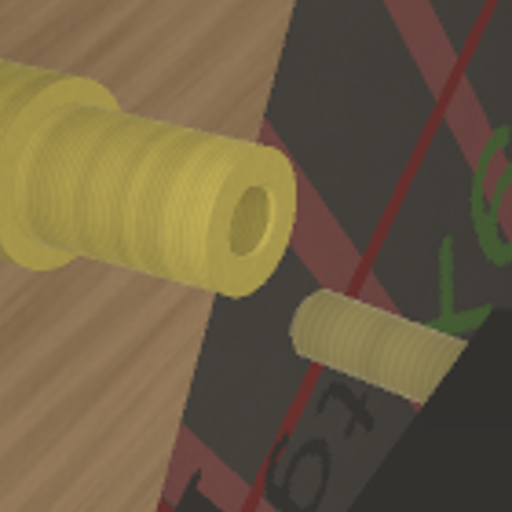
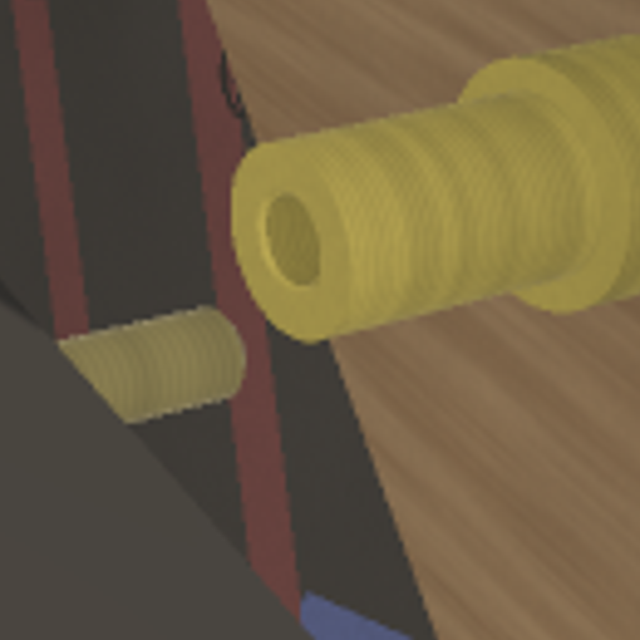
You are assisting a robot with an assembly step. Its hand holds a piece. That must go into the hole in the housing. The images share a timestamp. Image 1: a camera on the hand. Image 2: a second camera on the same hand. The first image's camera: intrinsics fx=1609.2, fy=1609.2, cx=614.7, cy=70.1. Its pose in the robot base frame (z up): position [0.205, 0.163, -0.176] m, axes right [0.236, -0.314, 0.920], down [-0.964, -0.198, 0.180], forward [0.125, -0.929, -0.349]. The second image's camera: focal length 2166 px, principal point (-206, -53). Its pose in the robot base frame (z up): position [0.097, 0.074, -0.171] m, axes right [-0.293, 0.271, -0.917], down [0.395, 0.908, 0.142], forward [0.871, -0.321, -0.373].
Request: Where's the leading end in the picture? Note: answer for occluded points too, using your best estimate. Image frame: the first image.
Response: (305, 318)

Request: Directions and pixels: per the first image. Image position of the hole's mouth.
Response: (253, 222)

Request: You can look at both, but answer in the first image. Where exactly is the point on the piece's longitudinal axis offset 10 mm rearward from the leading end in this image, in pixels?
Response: (428, 366)

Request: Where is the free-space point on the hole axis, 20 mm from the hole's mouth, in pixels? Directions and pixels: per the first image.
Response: (490, 282)

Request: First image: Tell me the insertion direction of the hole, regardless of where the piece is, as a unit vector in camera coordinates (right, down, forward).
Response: [-0.92, -0.18, 0.35]

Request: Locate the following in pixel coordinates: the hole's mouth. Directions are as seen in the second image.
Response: (288, 241)

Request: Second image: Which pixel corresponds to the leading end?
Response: (225, 350)

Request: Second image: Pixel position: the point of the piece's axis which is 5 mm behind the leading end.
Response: (148, 369)

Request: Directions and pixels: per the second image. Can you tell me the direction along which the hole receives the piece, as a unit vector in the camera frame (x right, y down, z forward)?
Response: [0.92, -0.14, 0.37]

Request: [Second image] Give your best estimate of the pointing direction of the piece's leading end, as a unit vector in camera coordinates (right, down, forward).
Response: [0.89, -0.11, 0.45]

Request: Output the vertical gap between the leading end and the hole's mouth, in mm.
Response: 9.5 mm

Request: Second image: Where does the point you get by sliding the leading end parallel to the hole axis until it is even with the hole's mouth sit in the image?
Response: (373, 313)

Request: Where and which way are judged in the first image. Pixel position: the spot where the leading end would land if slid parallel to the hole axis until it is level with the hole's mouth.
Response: (192, 287)

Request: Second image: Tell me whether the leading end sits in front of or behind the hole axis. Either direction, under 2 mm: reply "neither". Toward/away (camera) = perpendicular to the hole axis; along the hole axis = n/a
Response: in front

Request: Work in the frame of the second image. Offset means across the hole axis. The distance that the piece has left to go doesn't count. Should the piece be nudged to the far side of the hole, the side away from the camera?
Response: Yes

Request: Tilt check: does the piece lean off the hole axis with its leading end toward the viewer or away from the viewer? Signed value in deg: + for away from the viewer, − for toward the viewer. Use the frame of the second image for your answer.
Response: 5

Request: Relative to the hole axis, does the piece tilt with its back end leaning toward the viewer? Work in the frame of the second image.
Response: yes

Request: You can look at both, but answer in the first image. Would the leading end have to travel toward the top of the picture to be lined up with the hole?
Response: yes

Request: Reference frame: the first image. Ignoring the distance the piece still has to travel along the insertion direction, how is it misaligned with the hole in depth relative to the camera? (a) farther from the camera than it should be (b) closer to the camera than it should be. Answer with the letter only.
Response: b

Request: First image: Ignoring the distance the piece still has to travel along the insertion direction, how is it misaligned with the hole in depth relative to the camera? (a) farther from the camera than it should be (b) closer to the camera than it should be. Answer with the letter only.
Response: b
